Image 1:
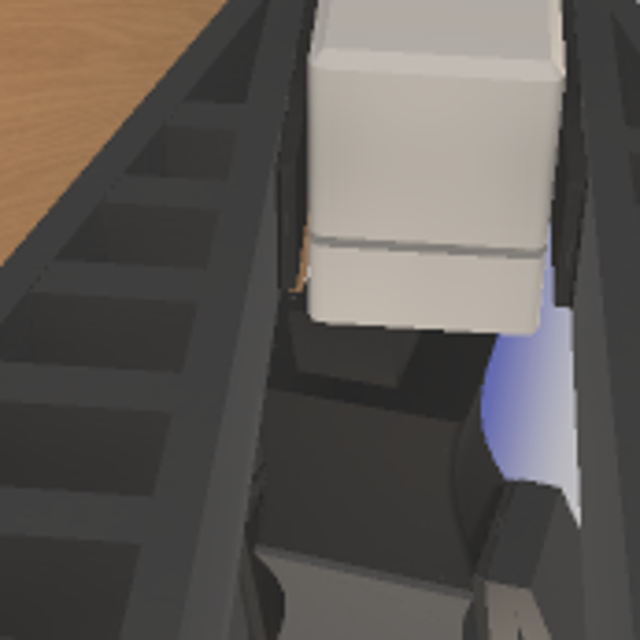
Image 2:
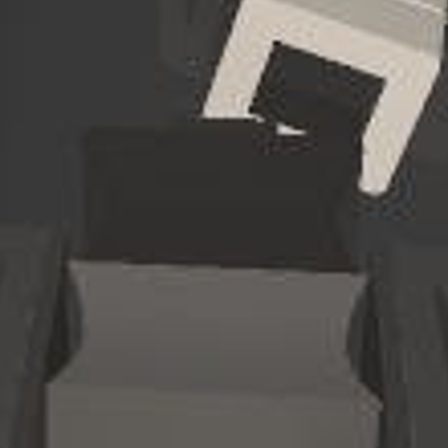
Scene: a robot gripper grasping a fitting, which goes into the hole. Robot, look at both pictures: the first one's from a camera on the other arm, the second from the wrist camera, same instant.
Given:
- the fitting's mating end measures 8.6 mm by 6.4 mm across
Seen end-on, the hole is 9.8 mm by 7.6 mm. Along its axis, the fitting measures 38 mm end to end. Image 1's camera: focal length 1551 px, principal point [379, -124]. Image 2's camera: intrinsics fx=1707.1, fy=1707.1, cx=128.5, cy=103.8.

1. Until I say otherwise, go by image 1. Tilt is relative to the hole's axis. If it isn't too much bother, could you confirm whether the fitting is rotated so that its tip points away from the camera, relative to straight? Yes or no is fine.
Yes

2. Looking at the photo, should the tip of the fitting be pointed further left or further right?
It should be pointed further right.

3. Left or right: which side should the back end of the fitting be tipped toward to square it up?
Left

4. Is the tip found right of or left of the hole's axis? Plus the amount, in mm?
Left, 5.9 mm

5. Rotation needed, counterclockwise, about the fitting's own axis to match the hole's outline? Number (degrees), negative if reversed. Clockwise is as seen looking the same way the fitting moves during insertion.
-15

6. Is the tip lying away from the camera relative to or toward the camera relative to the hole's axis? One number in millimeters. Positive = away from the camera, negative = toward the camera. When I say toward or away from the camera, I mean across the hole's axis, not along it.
3.4
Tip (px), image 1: [351, 291]
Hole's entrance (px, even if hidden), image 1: [426, 257]
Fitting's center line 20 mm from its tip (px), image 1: [377, 470]
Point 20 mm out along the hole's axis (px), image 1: [417, 434]
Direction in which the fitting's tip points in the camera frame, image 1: [-0.11, -0.89, -0.44]
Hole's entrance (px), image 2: [316, 96]
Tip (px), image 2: [222, 150]
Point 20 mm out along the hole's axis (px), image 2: [283, 233]
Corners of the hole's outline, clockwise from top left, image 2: [274, 39], [387, 79], [357, 151], [246, 112]
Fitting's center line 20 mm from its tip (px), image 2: [216, 296]
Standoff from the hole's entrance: 7.4 mm
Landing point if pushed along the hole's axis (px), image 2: [237, 103]
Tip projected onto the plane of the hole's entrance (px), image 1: [352, 222]

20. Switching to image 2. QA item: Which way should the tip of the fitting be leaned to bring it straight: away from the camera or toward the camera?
The tip should be leaned 3° toward the camera.
